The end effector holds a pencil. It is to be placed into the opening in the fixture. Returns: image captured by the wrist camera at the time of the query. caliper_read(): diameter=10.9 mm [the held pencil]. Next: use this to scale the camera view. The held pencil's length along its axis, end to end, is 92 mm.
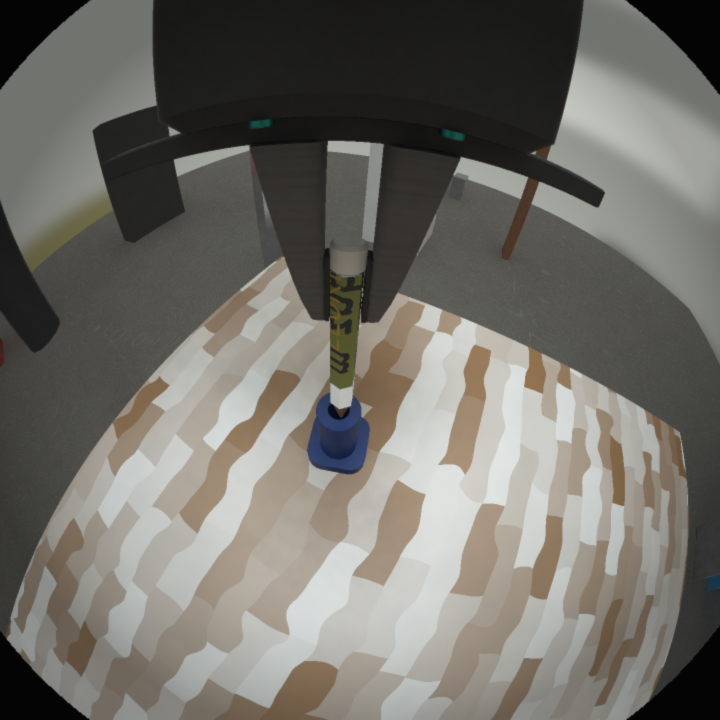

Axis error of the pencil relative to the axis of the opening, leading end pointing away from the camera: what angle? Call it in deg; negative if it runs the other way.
-5

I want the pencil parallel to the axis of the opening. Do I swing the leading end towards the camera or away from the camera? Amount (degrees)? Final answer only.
Away, 5°

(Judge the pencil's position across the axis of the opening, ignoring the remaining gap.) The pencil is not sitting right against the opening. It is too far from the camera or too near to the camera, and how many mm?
Too near to the camera, by 4.5 mm.

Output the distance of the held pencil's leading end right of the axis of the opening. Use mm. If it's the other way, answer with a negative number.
1.2

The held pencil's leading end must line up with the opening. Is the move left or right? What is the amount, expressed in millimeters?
Left, 1.2 mm
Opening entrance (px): x=338, y=409
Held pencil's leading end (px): x=341, y=416
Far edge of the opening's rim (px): x=339, y=400
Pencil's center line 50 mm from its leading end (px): x=343, y=346
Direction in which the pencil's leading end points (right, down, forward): [-0.07, 0.68, 0.73]
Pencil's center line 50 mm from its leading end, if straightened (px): x=343, y=354
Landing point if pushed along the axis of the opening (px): x=341, y=417
